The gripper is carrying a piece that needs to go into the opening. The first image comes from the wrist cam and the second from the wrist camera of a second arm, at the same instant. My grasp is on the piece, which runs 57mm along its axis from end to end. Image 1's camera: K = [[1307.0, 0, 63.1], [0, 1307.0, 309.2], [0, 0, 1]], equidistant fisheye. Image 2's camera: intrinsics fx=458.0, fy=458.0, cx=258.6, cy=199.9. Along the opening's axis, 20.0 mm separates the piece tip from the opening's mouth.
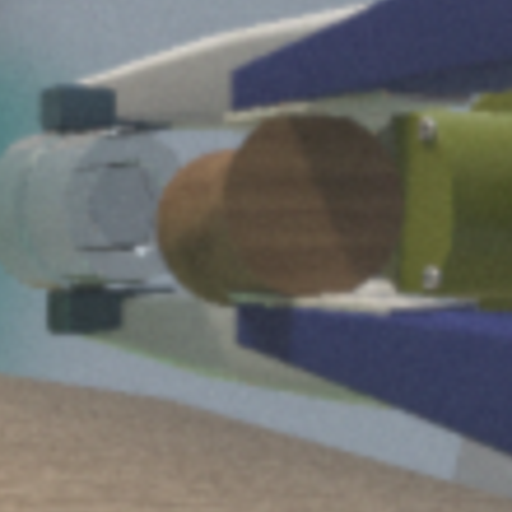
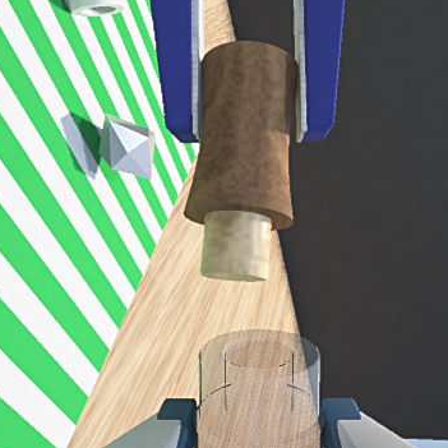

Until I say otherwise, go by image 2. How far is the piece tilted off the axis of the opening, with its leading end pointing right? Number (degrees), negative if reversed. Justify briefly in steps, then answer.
Leading end at [233, 277]
50 mm back along its center line: [248, 92]
If it were straight, that would be at [232, 65]
The difference has a component of 15.5 px right
At about 3.98 px/mm, that's 15.5 / 3.98 = 3.9 mm
Its tail end leans asin(3.9 / 50) = 4° that way, so its leading end points left
Final answer: -4

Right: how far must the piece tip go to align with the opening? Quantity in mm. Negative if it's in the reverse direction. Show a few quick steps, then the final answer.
Leading end at [233, 277], opening at [259, 351]
Gap along the axis ≈ 20.0 mm
Pushed straight in, it lands at [234, 357]
Its miss has a component of 25.1 px left
Scale that way ≈ 4.01 px/mm
Offset = 25.1 / 4.01 = 6.3 mm
Final answer: 6.3

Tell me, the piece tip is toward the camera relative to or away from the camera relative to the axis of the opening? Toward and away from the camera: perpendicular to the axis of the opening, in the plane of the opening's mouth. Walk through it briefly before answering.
Image 2: leading end at [233, 277], opening at [259, 351]
Image 1: leading end at [210, 234], opening at [131, 205]
Let g be the gap along the axis, d the offset away from image 2's camera, and s the offset to the right in image 2
s ≈ -6.3 mm
In image 2 it looks 16.8 mm out along the axis: 0.91 g + 0.4 d + 0.01 s = 16.8
In image 1 it looks 14.0 mm out along the axis: 0.56 g - 0.83 d + 0.02 s = 14.0
Solving: g = 20.1 mm, d = -3.5 mm
Final answer: toward

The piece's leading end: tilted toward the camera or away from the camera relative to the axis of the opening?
toward
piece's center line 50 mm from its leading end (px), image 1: [300, 207]
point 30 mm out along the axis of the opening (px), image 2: [259, 234]
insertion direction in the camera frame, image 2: [0.00, 1.00, 0.10]
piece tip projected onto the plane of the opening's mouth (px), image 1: [147, 237]
